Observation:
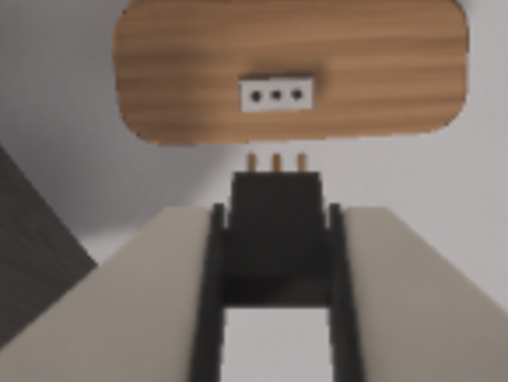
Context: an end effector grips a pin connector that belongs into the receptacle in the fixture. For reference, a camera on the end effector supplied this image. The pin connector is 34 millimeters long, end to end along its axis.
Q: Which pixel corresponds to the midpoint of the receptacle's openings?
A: (276, 95)
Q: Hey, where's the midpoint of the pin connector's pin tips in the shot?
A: (276, 157)
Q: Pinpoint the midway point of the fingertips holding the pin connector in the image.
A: (276, 250)
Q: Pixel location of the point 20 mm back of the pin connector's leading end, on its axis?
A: (276, 228)
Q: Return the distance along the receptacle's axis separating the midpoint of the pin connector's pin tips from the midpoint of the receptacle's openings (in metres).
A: 0.024 m
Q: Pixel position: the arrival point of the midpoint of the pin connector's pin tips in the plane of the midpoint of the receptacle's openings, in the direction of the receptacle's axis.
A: (276, 96)
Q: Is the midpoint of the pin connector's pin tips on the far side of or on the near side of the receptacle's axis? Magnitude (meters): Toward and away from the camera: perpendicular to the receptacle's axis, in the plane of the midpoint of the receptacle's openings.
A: 0.000 m
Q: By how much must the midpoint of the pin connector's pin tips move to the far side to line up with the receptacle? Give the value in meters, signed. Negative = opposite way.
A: 0.000
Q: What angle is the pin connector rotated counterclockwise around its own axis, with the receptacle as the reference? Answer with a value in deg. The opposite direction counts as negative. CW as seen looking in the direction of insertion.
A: -3
